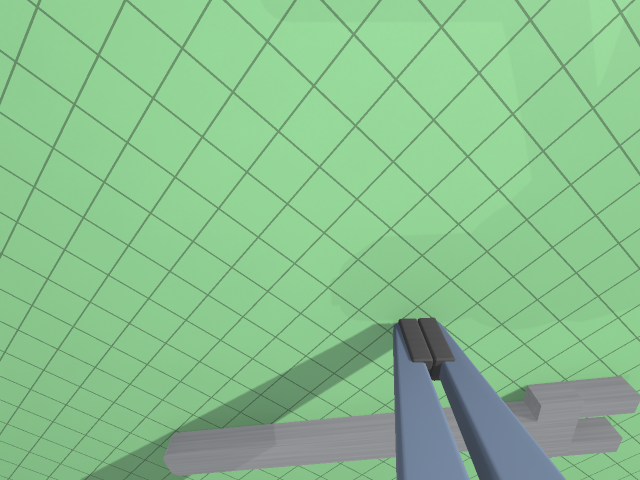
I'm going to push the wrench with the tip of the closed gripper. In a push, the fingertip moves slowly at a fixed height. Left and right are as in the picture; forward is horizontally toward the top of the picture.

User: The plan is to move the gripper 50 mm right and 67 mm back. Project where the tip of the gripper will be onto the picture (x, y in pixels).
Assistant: (509, 444)

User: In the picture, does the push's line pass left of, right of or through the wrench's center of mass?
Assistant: Right of it

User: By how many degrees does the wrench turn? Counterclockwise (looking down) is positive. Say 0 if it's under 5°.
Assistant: -15
